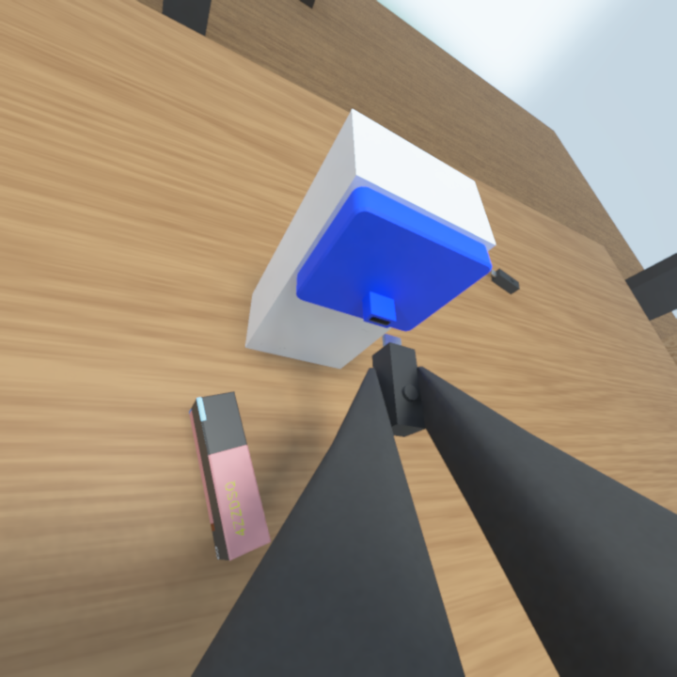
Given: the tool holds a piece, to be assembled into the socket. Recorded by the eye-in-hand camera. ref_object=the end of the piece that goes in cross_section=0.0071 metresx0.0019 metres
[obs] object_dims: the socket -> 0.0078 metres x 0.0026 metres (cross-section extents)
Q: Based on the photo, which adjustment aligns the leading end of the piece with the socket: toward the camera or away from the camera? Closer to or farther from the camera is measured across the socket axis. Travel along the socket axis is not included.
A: Toward

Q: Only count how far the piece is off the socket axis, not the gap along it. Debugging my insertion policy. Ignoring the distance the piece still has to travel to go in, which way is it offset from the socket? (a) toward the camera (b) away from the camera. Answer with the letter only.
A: b

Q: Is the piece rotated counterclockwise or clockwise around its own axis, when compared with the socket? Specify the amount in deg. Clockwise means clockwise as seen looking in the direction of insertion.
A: 0°

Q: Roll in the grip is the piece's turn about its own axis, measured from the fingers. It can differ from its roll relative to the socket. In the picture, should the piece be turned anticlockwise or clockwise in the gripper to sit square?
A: anticlockwise

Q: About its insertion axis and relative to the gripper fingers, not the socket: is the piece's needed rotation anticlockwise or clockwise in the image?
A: anticlockwise
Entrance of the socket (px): x=379, y=321
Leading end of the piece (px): x=391, y=337
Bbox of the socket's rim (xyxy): [368, 316, 390, 325]
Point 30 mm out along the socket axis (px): x=387, y=401
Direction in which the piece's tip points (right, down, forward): [-0.01, -0.86, 0.51]
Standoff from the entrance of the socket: 6.2 mm
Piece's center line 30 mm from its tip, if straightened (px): x=400, y=421
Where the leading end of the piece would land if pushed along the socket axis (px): x=389, y=322
